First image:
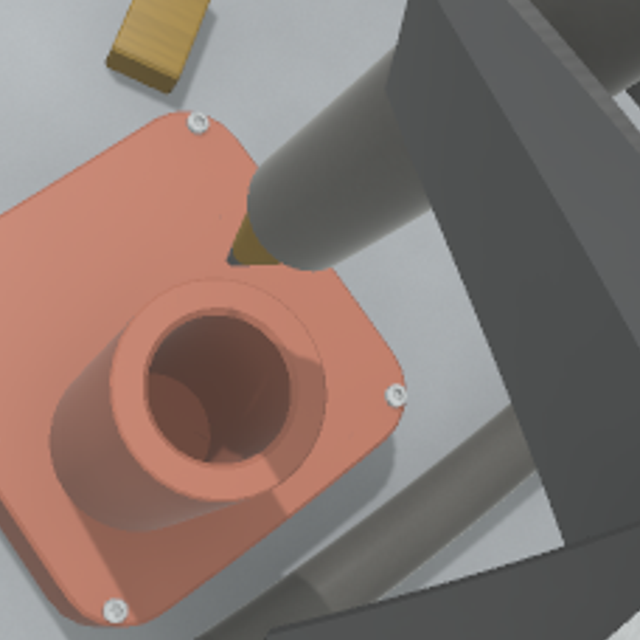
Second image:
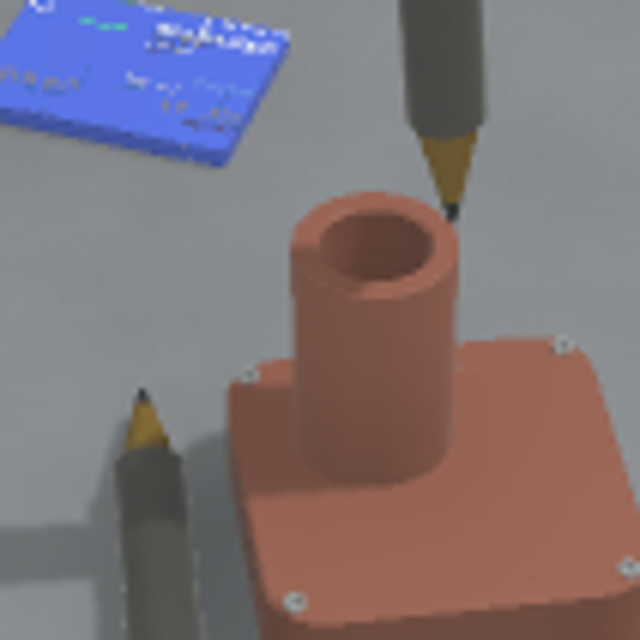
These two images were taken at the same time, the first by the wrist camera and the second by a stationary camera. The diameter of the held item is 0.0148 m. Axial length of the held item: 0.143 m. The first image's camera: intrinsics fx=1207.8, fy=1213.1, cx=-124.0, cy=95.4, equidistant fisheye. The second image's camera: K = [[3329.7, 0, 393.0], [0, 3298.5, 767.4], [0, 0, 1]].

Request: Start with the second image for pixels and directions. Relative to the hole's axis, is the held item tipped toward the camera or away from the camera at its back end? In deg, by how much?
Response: Toward, 1°
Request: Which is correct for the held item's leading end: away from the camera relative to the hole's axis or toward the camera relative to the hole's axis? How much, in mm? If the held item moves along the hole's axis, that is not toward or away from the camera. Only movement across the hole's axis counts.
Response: Toward, 5.3 mm
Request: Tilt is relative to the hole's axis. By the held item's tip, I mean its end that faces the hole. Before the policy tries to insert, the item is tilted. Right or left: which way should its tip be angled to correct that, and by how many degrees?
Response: Left, 4 degrees
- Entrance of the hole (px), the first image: (222, 387)
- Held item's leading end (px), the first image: (231, 260)
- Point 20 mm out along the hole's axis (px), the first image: (270, 355)
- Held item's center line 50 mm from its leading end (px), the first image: (407, 135)
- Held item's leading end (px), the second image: (452, 221)
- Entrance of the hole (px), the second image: (375, 242)
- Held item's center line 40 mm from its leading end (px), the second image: (442, 45)
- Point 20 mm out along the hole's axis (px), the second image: (376, 157)
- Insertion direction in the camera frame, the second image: [-0.02, 0.67, 0.74]
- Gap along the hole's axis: 9.7 mm
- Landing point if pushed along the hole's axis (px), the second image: (451, 262)
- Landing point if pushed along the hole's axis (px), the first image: (210, 280)
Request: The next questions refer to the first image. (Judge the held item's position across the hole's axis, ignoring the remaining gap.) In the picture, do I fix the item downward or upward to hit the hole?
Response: Fix it downward in the picture.
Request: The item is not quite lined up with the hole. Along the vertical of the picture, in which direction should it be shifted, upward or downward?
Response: Downward
